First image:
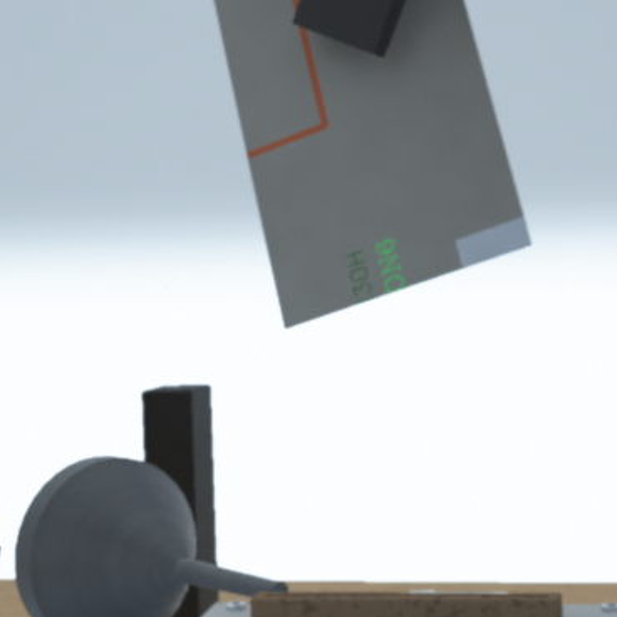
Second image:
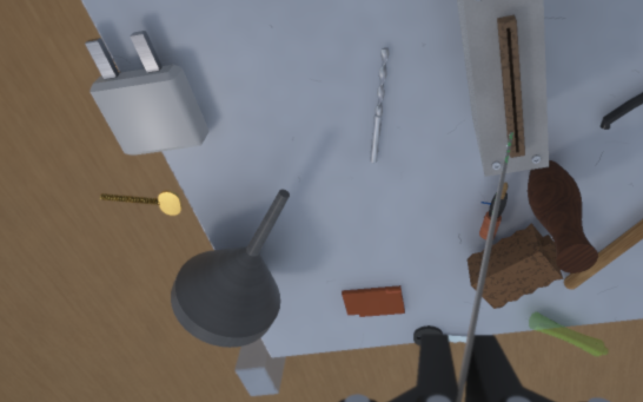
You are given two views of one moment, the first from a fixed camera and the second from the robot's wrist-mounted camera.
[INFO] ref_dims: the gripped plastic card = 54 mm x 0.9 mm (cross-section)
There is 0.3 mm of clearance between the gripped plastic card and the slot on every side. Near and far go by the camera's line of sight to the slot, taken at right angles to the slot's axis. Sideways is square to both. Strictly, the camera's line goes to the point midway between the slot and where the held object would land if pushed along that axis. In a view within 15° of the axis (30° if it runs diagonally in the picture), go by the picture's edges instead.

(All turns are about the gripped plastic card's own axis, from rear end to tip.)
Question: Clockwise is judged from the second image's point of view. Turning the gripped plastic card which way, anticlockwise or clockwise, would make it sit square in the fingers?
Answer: clockwise
